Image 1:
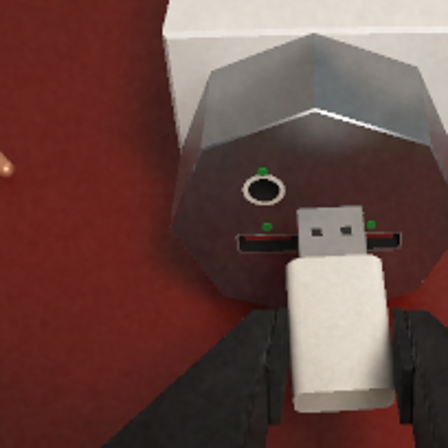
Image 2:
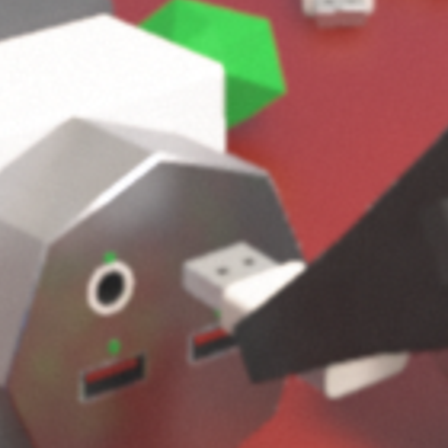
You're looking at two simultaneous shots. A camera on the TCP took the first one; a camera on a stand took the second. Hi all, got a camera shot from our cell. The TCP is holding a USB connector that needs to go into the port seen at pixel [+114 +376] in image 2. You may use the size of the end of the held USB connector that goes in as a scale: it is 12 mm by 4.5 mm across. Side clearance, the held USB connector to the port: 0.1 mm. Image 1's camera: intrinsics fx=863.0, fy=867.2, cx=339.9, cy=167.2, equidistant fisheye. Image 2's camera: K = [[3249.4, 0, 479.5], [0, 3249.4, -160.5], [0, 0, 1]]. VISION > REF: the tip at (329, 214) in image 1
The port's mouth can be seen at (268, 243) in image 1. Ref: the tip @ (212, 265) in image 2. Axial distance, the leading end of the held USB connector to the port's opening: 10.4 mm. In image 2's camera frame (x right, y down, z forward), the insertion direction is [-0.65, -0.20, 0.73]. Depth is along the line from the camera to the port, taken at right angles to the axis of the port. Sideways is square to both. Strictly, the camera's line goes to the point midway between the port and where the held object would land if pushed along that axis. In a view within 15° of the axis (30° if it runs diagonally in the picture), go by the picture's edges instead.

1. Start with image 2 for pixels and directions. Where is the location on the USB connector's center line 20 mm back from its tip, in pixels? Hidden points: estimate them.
(292, 315)
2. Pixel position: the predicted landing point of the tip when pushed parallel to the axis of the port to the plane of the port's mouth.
(174, 245)
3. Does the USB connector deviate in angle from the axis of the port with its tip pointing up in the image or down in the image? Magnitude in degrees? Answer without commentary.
4° up
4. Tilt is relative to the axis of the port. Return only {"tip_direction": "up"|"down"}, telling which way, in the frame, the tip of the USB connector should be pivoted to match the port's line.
{"tip_direction": "down"}
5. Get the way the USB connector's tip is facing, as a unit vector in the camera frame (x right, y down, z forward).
[-0.68, -0.30, 0.67]
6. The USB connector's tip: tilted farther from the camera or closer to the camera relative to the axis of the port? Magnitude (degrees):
6° closer
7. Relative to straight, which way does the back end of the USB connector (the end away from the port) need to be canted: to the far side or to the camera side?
Camera side
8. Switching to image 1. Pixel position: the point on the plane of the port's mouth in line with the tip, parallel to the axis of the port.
(328, 175)
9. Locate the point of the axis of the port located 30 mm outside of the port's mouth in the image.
(264, 362)
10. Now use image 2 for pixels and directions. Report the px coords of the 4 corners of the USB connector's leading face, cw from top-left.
(183, 263), (242, 242), (241, 267), (182, 288)
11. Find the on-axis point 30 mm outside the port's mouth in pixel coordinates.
(225, 439)
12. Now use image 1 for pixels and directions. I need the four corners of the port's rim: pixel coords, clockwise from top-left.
(238, 236), (297, 235), (298, 250), (240, 251)
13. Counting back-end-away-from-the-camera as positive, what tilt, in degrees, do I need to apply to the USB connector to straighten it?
-6 degrees
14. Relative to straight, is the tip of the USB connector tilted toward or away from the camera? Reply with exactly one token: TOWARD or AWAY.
TOWARD
